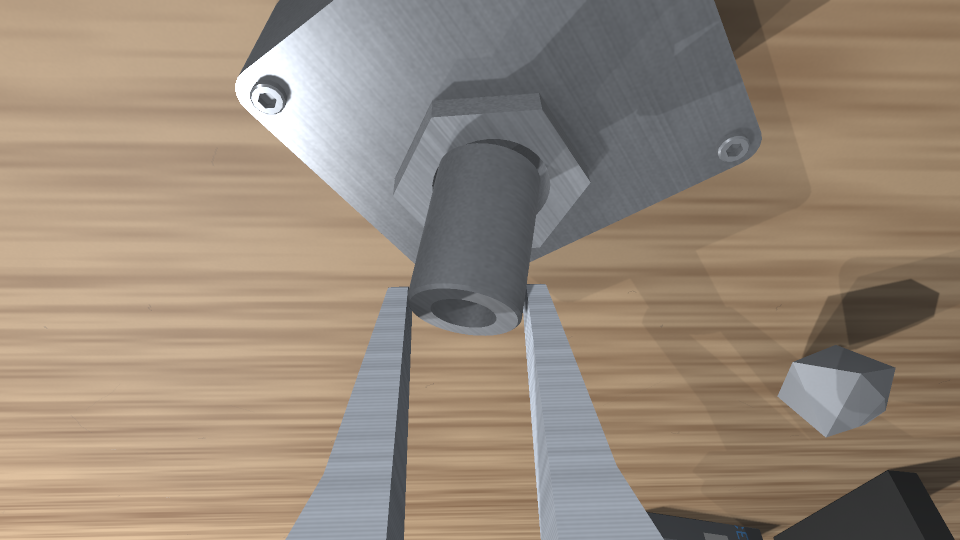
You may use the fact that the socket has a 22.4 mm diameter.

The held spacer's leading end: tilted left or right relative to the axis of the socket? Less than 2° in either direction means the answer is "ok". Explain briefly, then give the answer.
Leading end at (489, 177)
20 mm back along its center line: (470, 275)
If it were straight, that would be at (494, 256)
The difference has a component of 25.7 px left
At about 6.25 px/mm, that's 25.7 / 6.25 = 4.1 mm
Its tail end leans asin(4.1 / 20) = 12° that way, so its leading end points right
Answer: Right
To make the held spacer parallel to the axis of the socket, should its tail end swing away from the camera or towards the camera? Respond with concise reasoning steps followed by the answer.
If it were straight, the held spacer would be seen about 37° from end-on
It's seen about 53° from end-on
Its tail end leans 53 - 37 = 16° away from the camera, so its leading end points towards the camera
Answer: Towards
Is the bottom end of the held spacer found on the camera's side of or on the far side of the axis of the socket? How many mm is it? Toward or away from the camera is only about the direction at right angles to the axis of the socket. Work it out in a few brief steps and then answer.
Leading end at (489, 177), socket at (491, 189)
Gap along the axis ≈ 3.2 mm
Pushed straight in, it lands at (488, 167)
Its miss has a component of 22.2 px towards the camera
Scale that way ≈ 4.3 px/mm
Offset = 22.2 / 4.3 = 5.2 mm
Answer: 5.2 mm to the camera's side
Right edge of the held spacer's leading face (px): (540, 182)
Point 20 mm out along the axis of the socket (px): (496, 264)
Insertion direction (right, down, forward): [-0.03, -0.72, 0.69]
